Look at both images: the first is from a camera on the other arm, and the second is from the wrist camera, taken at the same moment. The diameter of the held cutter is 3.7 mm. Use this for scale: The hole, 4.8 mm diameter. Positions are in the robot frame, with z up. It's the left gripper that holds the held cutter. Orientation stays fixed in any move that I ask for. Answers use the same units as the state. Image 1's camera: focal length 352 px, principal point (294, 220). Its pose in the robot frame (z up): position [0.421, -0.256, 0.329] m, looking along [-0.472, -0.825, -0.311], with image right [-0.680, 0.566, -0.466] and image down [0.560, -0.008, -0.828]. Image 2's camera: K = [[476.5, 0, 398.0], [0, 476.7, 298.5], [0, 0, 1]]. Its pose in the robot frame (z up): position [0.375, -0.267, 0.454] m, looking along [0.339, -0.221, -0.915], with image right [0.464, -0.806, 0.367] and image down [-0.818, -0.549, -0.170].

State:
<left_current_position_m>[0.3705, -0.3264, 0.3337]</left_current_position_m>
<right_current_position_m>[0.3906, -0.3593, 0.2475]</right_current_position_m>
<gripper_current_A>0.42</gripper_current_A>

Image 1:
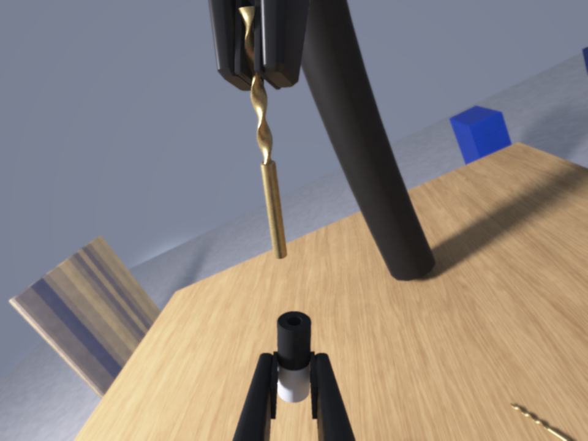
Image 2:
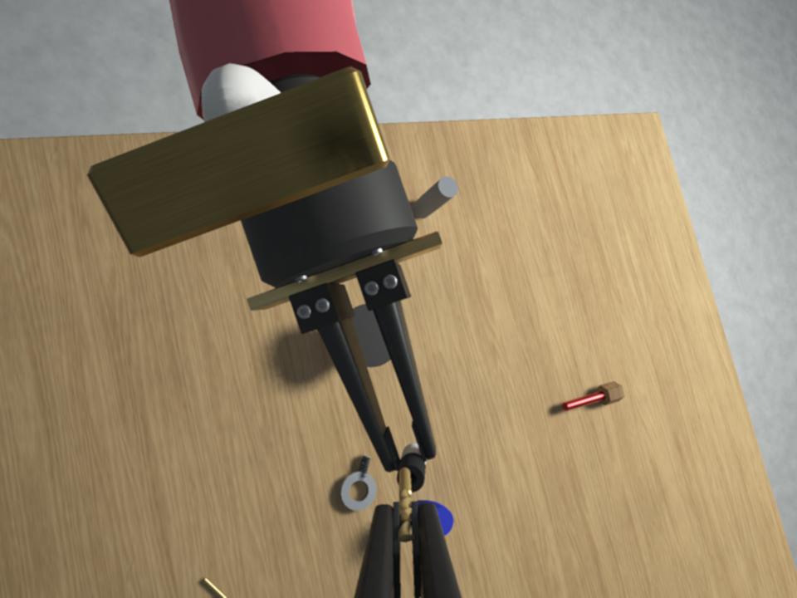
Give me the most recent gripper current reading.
0.42 A
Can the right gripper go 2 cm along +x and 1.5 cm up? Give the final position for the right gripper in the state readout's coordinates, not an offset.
[0.4106, -0.3593, 0.2625]
